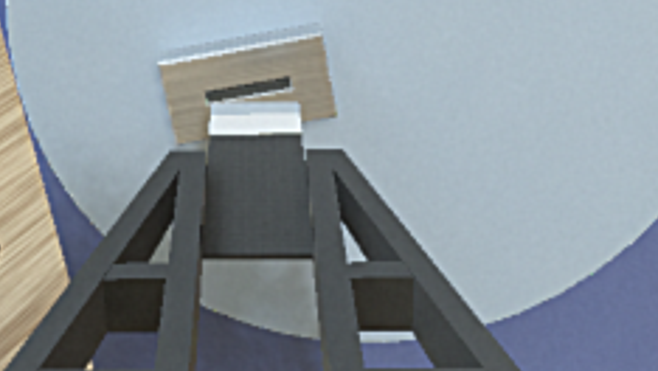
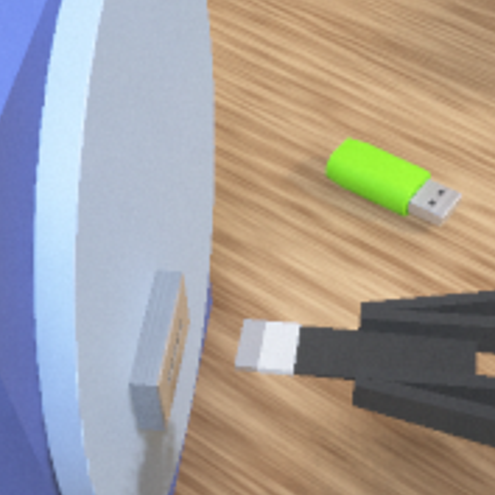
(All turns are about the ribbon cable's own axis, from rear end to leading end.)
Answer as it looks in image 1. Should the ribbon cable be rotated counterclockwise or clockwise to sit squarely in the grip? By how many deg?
0°
